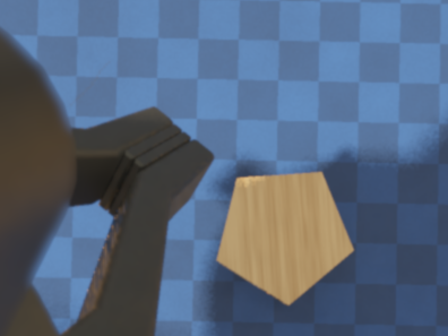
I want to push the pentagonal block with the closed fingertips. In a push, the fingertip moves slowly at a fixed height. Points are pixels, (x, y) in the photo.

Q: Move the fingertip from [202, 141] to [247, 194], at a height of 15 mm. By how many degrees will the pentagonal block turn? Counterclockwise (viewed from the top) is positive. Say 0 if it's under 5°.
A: 0
